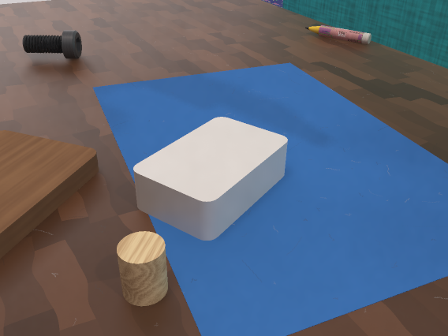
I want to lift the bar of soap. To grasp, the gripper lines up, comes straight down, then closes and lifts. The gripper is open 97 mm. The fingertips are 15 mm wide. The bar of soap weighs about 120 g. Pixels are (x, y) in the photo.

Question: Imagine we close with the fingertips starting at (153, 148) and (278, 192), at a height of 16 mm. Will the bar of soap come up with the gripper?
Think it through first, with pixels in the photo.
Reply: Way in: clear.
The fingers overlap it by 12 mm from their tips.
Width at the pads: 60 mm
Once gripped, the pads press on it head-on.
Weight: about 120 g
Center of mass: (215, 170), 2 mm horizontally from the middle of where it's gripped
The pads can hold that.
Answer: Yes
